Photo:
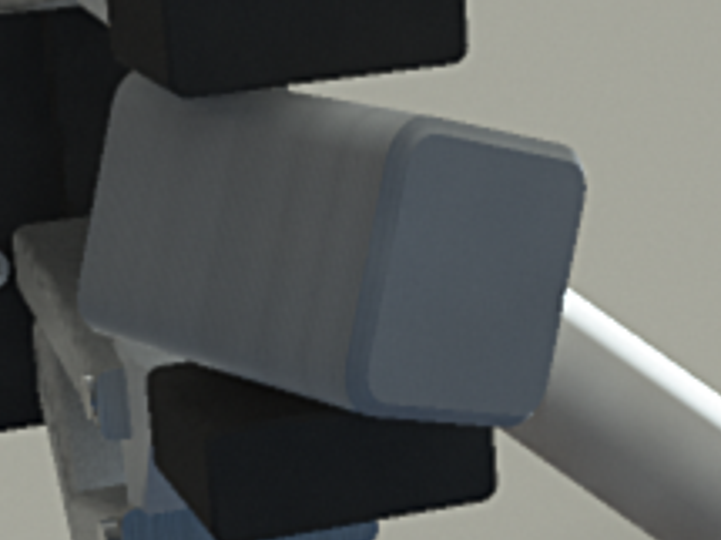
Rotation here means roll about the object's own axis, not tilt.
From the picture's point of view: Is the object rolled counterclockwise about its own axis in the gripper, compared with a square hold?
no
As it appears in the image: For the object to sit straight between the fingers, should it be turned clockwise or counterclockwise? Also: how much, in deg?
counterclockwise, 18.5°
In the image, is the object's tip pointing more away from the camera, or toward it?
toward
